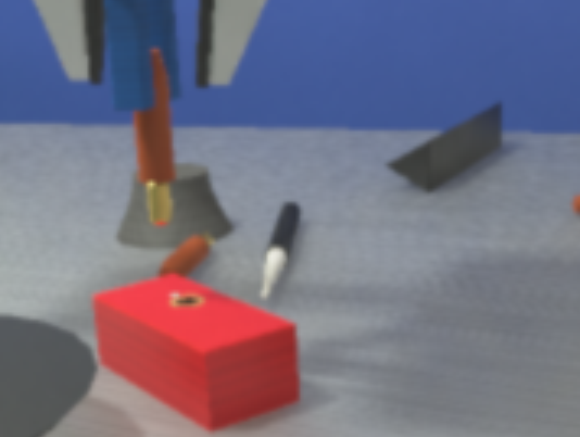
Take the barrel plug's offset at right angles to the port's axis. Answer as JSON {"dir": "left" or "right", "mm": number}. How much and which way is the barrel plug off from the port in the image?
{"dir": "left", "mm": 4.9}
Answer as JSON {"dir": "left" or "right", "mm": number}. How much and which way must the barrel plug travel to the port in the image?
{"dir": "right", "mm": 4.9}
